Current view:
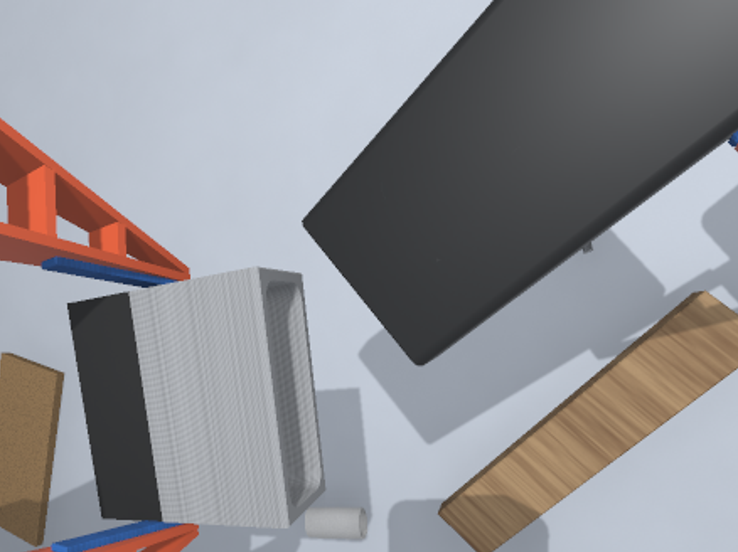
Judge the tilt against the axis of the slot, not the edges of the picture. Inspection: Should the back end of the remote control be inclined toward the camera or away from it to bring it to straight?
The back end should be inclined 12° away from the camera.
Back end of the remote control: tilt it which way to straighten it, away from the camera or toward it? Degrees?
Away from the camera, 12°
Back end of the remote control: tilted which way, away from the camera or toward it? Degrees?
Toward the camera, 12°
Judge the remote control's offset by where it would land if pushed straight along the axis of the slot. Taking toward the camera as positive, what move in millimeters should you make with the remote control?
22 mm
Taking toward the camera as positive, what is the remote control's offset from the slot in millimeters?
-22 mm
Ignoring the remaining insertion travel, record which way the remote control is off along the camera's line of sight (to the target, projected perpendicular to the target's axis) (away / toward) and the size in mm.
Away, 22 mm
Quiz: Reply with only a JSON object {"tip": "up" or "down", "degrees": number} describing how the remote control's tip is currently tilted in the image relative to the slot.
{"tip": "down", "degrees": 32}
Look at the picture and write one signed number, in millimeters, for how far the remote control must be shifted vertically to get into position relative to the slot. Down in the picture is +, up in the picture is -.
+22 mm
